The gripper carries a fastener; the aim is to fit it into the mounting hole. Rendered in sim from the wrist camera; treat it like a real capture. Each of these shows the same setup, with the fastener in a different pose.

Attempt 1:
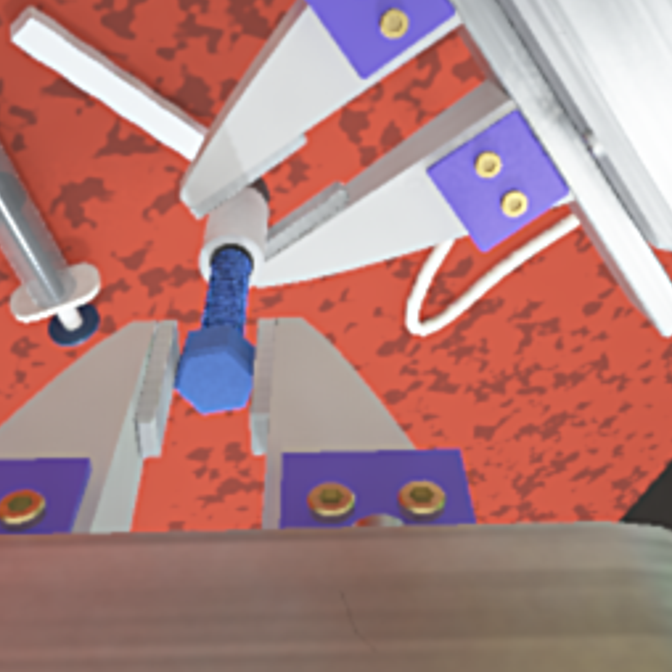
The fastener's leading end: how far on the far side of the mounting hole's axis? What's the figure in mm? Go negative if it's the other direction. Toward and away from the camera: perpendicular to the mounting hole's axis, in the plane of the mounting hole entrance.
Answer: 0

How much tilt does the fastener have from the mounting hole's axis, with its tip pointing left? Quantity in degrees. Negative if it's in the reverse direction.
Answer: 0

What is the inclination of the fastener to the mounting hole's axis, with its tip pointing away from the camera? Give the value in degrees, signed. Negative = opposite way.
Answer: 0
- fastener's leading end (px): (231, 266)

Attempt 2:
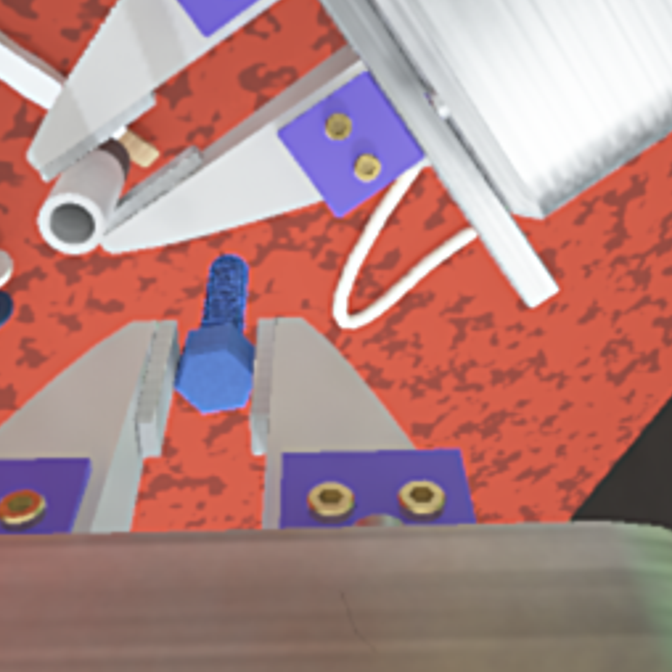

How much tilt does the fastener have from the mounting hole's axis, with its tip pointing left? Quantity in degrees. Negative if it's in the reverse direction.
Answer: 0

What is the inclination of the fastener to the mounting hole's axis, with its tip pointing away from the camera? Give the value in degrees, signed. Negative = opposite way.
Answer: 1
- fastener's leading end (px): (229, 270)

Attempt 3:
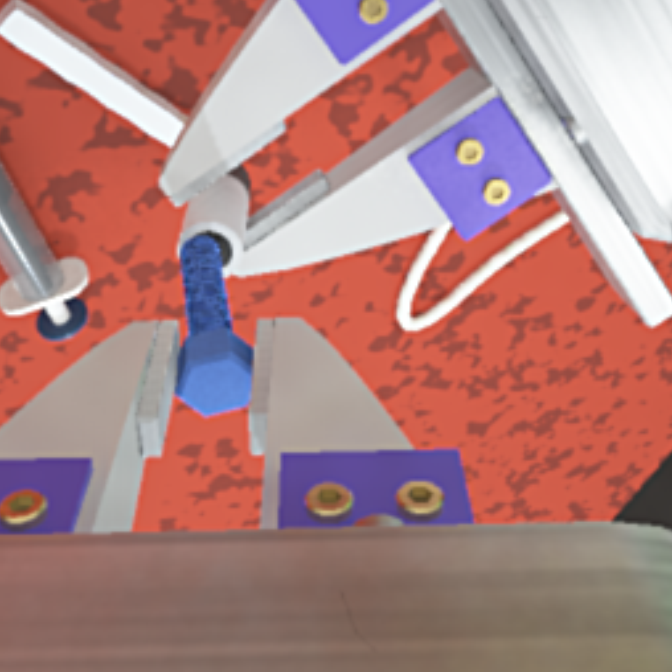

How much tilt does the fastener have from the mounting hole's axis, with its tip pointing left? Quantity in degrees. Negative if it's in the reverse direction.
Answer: 11

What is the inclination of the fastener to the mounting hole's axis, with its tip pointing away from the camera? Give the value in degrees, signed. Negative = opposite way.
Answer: -5
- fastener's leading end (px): (199, 251)
